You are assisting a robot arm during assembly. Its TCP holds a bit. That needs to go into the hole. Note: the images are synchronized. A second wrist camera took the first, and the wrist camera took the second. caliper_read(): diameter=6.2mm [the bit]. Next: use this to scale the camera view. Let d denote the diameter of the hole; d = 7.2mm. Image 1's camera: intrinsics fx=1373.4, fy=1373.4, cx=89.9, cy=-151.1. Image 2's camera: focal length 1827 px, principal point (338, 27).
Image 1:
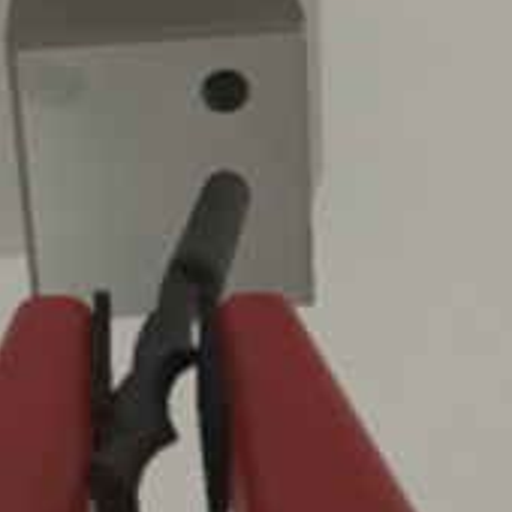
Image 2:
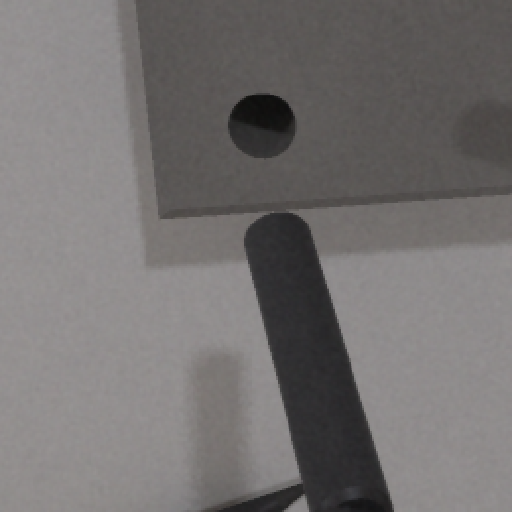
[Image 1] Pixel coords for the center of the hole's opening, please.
(225, 91)
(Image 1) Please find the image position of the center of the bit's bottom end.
(226, 193)
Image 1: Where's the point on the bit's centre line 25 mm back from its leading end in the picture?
(204, 254)
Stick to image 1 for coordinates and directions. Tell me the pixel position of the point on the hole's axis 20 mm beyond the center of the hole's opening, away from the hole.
(239, 161)
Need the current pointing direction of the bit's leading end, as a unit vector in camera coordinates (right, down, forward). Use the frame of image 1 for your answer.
[0.20, -0.02, 0.98]
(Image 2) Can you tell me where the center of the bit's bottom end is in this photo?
(276, 234)
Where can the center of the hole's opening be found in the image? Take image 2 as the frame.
(262, 125)
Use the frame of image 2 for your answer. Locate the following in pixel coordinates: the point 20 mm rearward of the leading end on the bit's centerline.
(316, 381)
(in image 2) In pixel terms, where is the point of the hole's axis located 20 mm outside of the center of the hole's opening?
(253, 189)
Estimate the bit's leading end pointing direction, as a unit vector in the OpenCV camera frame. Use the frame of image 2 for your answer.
[-0.19, -0.50, 0.84]
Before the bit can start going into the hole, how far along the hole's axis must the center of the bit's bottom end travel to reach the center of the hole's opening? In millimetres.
30 mm
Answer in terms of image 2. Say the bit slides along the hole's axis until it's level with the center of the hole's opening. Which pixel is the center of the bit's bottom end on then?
(286, 134)
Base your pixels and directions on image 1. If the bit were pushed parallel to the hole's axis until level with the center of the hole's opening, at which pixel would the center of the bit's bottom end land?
(208, 85)
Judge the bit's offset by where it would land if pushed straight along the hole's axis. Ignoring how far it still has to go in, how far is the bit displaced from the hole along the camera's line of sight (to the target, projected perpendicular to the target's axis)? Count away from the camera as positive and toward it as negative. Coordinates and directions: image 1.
-1 mm
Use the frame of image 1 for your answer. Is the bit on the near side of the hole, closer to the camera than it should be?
Yes
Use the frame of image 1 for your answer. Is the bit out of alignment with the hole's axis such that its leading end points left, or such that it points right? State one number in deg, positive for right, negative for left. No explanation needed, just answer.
8
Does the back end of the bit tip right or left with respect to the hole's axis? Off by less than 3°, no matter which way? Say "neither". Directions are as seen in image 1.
Left
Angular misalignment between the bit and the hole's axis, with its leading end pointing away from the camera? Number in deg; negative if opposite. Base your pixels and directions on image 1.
18
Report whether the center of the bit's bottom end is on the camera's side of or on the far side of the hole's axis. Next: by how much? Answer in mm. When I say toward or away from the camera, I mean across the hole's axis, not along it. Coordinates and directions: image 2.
1 mm to the far side
